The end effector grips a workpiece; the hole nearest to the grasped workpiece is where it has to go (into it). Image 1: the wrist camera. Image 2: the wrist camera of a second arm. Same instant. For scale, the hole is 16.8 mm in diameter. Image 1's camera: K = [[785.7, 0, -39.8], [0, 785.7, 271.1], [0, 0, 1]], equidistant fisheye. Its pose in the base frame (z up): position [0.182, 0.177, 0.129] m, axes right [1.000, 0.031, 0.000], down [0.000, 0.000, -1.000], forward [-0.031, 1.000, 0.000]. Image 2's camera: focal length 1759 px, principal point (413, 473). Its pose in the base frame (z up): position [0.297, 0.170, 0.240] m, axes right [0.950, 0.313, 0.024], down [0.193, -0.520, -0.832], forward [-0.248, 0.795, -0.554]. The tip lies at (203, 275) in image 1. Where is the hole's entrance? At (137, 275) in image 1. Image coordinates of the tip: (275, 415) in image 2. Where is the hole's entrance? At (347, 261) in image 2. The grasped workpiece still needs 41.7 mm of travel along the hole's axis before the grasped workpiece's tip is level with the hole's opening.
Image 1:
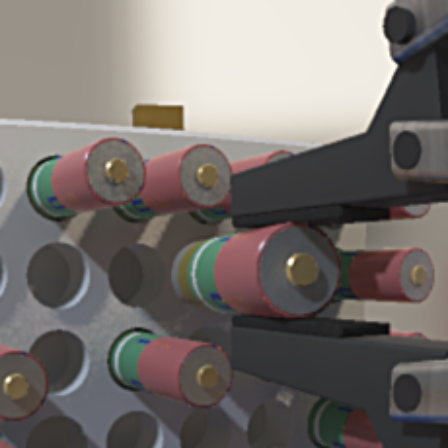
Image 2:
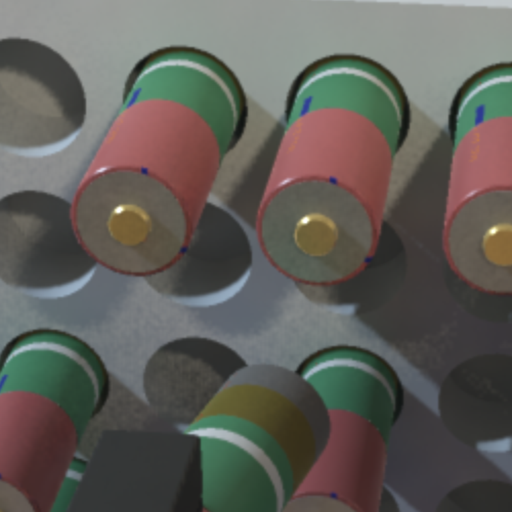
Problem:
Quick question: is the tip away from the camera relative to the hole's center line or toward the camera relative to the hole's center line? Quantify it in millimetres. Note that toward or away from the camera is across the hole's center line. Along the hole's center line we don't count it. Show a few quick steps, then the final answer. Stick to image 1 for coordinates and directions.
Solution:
Image 1: tip at (203, 275), hole at (137, 275)
Image 2: tip at (275, 415), hole at (347, 261)
Let g be the gap along the axis, d the offset away from image 1's camera, and s the offset downward in image 1
s ≈ -0.1 mm
In image 1 it looks 13.9 mm out along the axis: 0.43 g + 0.9 d = 13.9
In image 2 it looks 19.8 mm out along the axis: 0.46 g - 0.16 d + 0.87 s = 19.8
Solving: g = 41.7 mm, d = -4.5 mm
Final answer: toward, 4.5 mm

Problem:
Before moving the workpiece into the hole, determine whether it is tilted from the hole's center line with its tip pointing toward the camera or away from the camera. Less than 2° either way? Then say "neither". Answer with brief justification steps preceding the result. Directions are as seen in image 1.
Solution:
If it were straight, the workpiece would be seen about 30° from end-on
It's seen about 17° from end-on
Its tail end leans 30 - 17 = 13° toward the camera, so its tip points away from the camera
Final answer: away
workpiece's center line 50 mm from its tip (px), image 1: (300, 270)
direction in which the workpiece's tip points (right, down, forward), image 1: [0.02, 0.02, 1.00]
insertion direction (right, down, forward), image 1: [-0.22, 0.00, 0.98]
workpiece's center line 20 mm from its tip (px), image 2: (210, 501)
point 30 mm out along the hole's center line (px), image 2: (323, 369)
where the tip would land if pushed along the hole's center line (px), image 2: (315, 259)
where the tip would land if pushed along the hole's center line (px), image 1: (122, 274)
